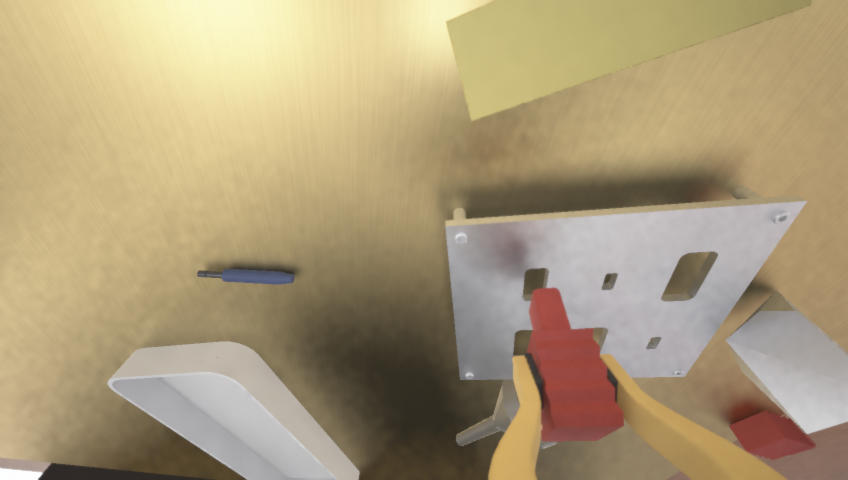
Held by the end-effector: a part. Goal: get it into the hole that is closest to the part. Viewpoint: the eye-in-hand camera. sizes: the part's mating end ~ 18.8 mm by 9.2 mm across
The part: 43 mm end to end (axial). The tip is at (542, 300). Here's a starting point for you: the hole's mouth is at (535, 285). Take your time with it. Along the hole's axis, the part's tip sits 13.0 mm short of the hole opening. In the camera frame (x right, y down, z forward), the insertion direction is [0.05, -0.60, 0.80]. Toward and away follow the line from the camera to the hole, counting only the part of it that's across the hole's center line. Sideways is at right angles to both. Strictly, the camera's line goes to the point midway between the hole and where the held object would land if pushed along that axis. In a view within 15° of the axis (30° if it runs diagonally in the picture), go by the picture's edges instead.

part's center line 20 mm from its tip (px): (557, 354)
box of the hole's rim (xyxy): [522, 267, 549, 301]
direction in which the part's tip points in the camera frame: [0.01, -0.77, 0.64]
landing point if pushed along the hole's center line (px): (534, 276)
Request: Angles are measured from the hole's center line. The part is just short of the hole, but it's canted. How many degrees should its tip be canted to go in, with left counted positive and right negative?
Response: +3°
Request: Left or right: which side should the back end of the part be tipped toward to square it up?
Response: Right
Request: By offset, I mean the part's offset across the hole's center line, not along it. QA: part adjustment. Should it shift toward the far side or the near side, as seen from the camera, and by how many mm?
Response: Far side, 5 mm
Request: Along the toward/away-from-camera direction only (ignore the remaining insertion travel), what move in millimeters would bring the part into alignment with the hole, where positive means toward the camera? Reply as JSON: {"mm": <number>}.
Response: {"mm": -5}
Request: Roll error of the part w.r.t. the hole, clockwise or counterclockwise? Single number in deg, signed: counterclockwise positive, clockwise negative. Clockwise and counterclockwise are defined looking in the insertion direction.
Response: 2
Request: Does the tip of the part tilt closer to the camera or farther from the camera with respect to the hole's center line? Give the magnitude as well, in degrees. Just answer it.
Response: 13 degrees closer
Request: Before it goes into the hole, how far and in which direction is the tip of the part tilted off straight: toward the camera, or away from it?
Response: 13° toward the camera
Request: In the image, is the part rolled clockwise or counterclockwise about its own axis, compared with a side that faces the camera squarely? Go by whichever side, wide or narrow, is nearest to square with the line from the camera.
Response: clockwise
